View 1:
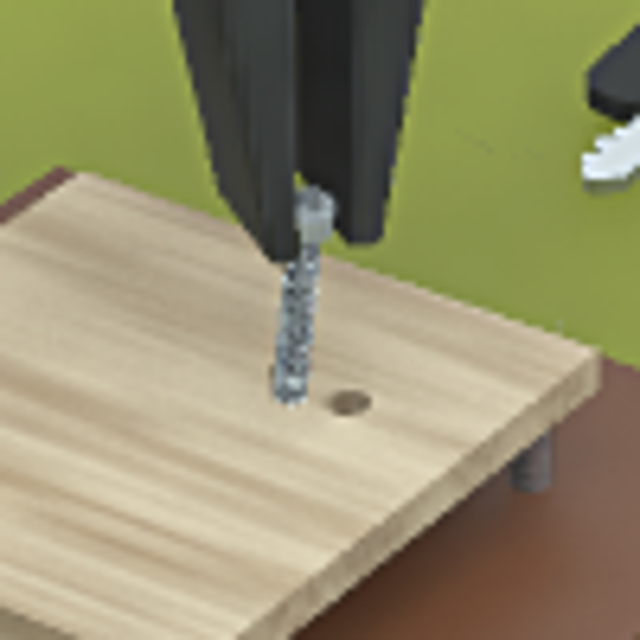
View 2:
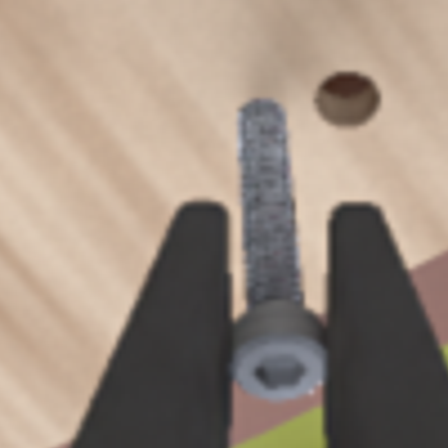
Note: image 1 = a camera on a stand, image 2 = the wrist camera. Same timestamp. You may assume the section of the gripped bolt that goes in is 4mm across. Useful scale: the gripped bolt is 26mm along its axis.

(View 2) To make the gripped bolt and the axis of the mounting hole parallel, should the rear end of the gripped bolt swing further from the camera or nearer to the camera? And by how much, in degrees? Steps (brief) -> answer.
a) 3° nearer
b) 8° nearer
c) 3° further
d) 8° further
If it were straight, the gripped bolt would be seen about 30° from end-on
It's seen about 38° from end-on
Its rear end leans 38 - 30 = 8° further from the camera, so its leading end points nearer to the camera
=> b

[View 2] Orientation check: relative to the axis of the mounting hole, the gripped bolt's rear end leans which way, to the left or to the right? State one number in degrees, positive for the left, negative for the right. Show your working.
Leading end at (261, 116)
20 mm back along its center line: (274, 301)
If it were straight, that would be at (256, 269)
The difference has a component of 16.8 px to the right
At about 15.19 px/mm, that's 16.8 / 15.19 = 1.1 mm
Its rear end leans asin(1.1 / 20) = 3° that way, so its leading end points to the left
=> -3

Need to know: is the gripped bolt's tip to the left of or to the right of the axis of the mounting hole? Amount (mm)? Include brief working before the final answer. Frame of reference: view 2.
Leading end at (261, 116), mounting hole at (347, 100)
Gap along the axis ≈ 2.6 mm
Pushed straight in, it lands at (261, 99)
Its miss has a component of 85.7 px to the left
Scale that way ≈ 12.72 px/mm
Offset = 85.7 / 12.72 = 6.7 mm
=> Left, 6.7 mm
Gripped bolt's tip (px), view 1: (288, 395)
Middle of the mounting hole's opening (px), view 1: (347, 402)
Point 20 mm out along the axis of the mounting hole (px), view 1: (342, 245)
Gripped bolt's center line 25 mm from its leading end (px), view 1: (306, 211)
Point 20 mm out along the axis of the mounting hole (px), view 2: (358, 246)
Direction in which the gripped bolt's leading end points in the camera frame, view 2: [-0.05, -0.63, 0.78]
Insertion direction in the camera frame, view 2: [0.01, -0.51, 0.86]
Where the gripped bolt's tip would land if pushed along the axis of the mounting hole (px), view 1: (289, 415)

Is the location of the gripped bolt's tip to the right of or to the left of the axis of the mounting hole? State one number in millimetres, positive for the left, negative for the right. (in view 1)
+6.3

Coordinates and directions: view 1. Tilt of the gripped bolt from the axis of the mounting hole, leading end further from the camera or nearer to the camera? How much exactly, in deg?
Further, 6°
